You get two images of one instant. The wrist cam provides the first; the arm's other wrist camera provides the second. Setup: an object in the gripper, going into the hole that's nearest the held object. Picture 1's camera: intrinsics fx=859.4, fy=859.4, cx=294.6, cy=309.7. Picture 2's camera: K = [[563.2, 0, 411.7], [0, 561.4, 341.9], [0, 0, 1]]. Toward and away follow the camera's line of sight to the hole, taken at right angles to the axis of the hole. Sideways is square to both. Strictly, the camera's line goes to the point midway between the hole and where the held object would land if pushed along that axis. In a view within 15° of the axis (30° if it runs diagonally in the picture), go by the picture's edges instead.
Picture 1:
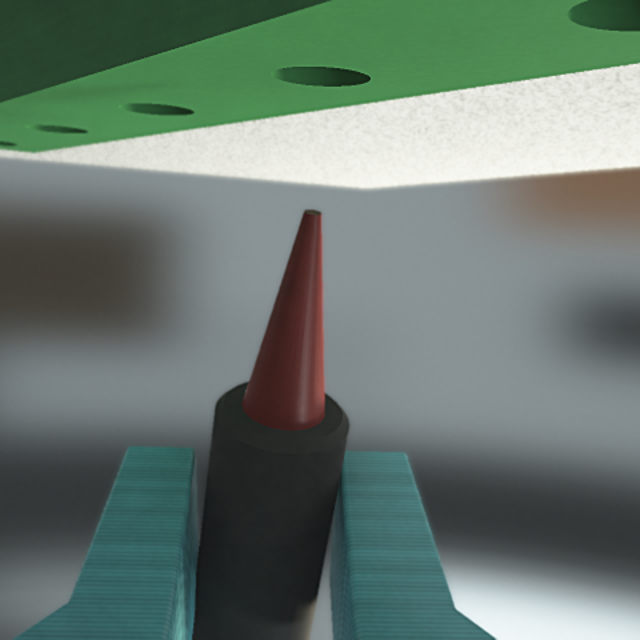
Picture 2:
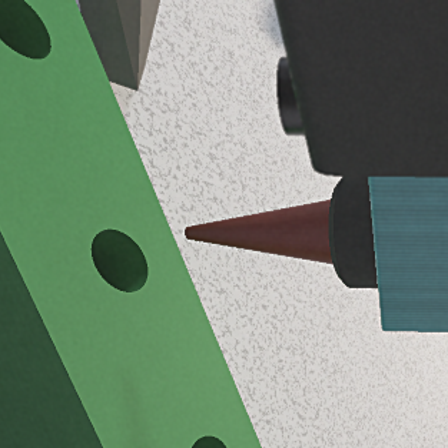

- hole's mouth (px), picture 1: (320, 77)
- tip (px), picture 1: (312, 212)
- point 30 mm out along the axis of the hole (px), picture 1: (305, 362)
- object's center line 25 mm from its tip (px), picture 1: (282, 415)
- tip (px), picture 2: (188, 233)
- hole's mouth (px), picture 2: (121, 260)
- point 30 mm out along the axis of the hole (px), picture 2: (275, 197)
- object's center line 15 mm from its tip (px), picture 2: (283, 232)
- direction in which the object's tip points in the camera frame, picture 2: [-0.99, -0.03, 0.16]
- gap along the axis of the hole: 14.0 mm
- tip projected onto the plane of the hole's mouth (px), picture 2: (120, 260)
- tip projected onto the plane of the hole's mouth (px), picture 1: (320, 76)
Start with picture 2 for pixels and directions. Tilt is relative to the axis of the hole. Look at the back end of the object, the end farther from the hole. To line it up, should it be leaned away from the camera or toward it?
Toward it
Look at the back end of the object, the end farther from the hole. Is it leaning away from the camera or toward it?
Away
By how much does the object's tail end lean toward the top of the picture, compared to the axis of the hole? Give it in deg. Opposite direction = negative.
-19
